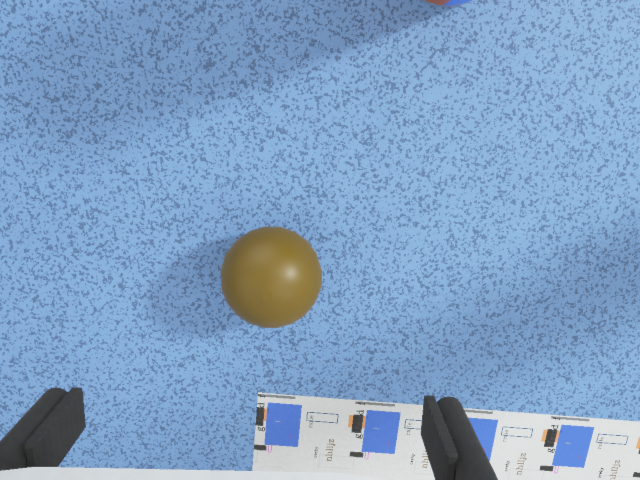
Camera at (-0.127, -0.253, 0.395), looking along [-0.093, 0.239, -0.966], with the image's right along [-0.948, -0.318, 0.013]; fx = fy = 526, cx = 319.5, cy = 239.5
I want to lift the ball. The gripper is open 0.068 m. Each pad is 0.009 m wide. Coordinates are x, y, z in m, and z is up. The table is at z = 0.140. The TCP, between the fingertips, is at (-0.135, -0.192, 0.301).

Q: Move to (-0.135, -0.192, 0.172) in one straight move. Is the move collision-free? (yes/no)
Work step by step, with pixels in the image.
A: Path of the gripper's tip: (254, 410) to (286, 242)
Height above the table: 0.161 m to 0.032 m
Nothing is in the way.
Answer: yes
